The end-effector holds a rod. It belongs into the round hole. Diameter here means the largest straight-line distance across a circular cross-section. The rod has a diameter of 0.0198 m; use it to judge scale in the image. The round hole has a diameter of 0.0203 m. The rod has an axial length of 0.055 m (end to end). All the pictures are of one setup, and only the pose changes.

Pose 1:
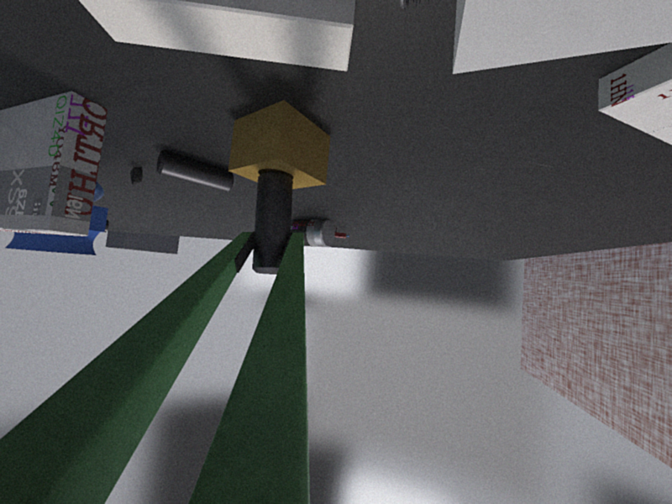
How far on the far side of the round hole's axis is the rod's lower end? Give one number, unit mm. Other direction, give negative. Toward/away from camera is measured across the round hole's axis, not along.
0
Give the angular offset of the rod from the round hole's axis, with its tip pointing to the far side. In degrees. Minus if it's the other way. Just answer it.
+6.8
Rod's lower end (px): (275, 177)

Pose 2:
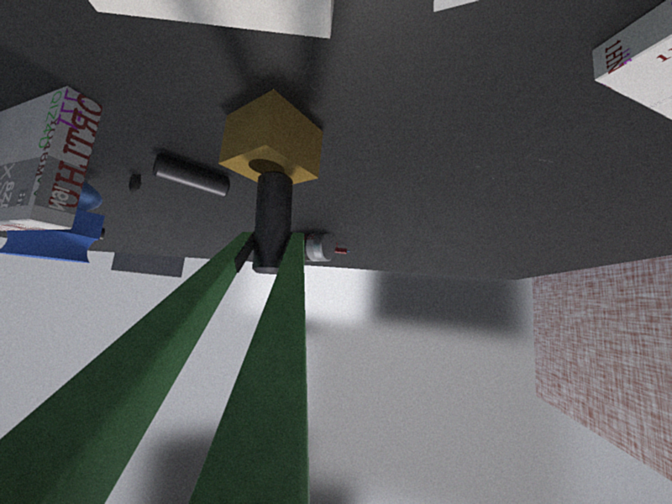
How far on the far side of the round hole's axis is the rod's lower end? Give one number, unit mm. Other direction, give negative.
+2
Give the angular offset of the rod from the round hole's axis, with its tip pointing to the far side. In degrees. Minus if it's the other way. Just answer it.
+1.8
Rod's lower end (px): (275, 177)

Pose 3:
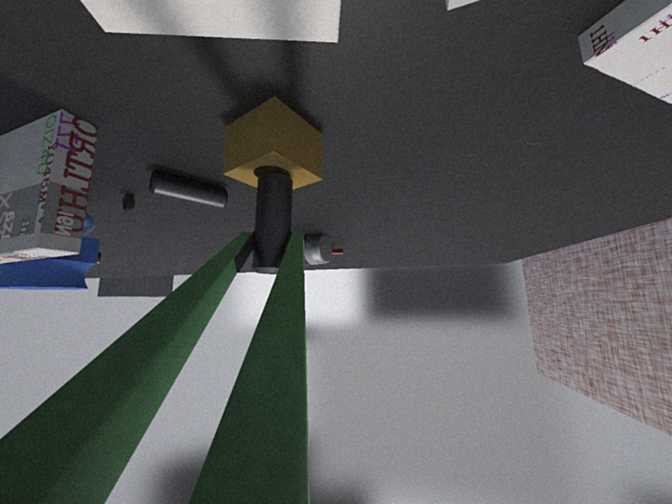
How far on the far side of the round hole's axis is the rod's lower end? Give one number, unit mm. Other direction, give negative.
+1
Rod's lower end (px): (275, 177)

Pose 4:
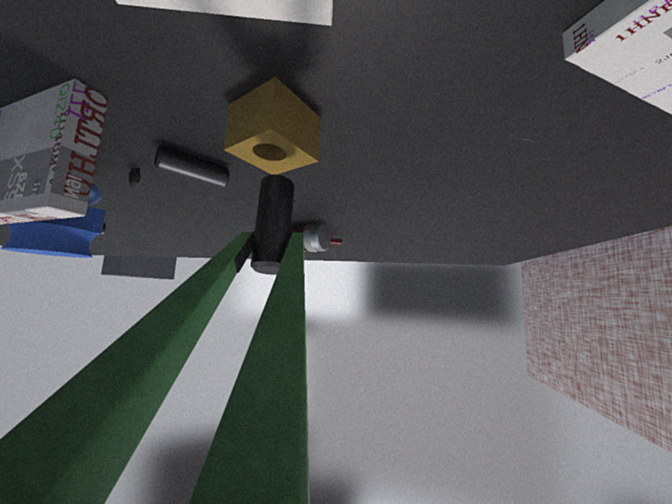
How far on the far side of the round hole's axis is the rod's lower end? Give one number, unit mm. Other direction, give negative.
+1
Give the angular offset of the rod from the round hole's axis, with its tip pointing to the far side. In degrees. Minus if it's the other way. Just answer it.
+12.0
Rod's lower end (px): (278, 182)

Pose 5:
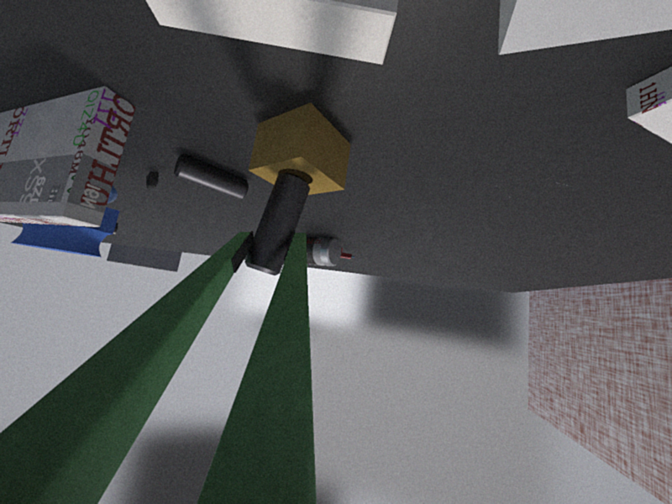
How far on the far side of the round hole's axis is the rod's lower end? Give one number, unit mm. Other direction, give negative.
0
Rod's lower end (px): (295, 180)
